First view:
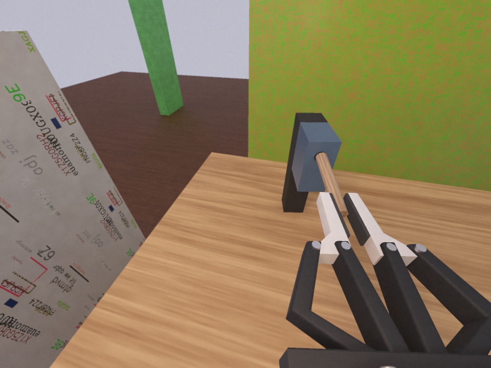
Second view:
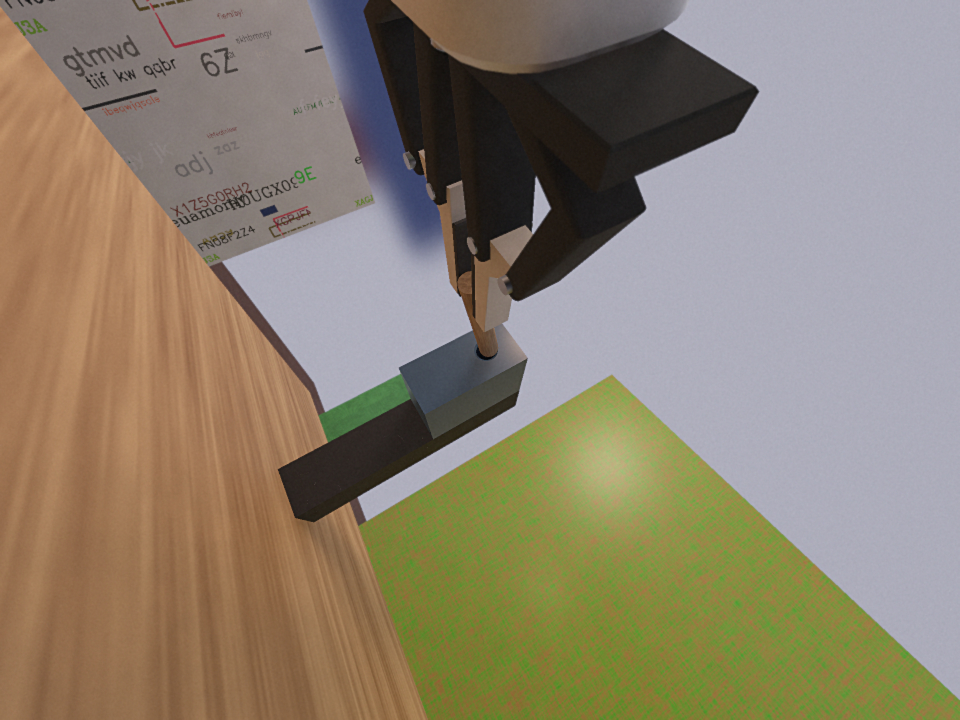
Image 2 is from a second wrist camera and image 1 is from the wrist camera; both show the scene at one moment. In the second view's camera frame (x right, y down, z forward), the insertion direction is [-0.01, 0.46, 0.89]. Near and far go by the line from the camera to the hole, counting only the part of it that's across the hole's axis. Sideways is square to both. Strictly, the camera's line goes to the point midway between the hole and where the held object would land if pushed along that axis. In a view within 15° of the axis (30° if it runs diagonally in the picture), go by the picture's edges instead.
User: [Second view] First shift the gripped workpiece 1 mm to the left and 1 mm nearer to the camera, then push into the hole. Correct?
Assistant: No. Tilt the gripped workpiece's back end 8° to the right and 7° further from the camera, pivoting on its tip. Then make that move, and push it straight in.
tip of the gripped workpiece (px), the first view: (321, 156)
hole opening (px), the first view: (320, 157)
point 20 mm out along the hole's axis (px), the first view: (327, 171)
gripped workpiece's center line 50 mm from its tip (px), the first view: (338, 205)
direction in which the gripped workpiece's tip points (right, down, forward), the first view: [0.01, -0.77, 0.64]
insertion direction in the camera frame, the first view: [0.03, -0.65, 0.76]
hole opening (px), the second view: (485, 350)
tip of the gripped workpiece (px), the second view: (488, 347)
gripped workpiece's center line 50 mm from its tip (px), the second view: (473, 293)
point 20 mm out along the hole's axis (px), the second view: (487, 328)
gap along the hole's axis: 1 mm
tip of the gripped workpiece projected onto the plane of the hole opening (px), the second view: (488, 348)
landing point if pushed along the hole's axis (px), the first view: (320, 155)
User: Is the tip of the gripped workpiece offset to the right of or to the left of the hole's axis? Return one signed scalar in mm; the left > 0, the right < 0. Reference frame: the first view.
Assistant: -1
